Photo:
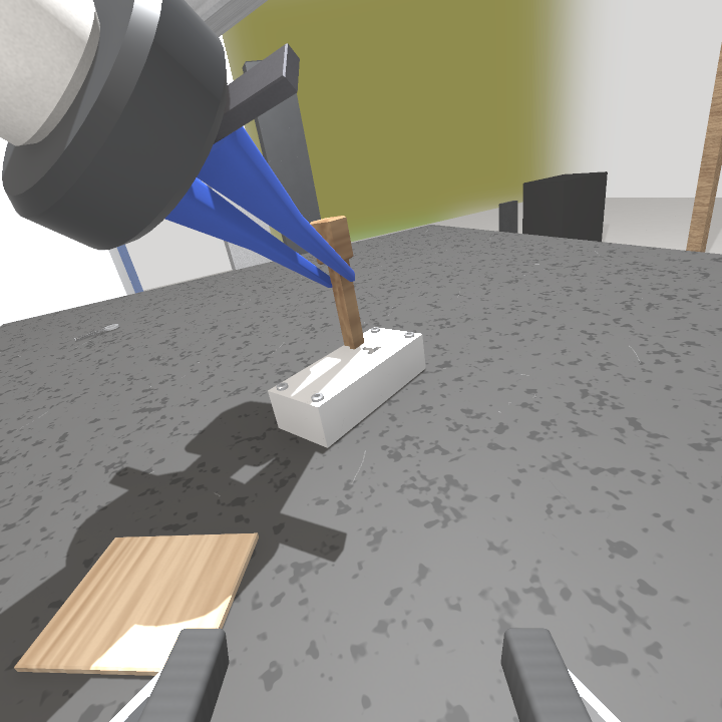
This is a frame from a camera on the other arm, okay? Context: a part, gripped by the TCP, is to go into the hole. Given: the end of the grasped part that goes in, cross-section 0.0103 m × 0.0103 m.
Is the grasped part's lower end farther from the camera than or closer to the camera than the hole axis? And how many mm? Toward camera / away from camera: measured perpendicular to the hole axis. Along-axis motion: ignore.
9.3 mm farther
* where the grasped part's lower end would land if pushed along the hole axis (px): (353, 345)
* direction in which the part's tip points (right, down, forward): [0.17, 0.90, 0.39]
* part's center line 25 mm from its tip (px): (344, 305)
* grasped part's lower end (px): (352, 345)
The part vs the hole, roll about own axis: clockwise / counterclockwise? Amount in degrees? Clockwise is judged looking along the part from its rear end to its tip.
Unclear from this view: probably between 0 degrees and 28 degrees counterclockwise. A closer look or another angle would help.
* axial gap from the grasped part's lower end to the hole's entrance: 0.4 mm
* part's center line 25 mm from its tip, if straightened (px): (345, 305)
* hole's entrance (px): (369, 349)
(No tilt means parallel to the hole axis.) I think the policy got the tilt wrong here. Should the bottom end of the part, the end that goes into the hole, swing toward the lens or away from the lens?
away
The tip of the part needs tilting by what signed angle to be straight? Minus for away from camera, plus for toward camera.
-2°
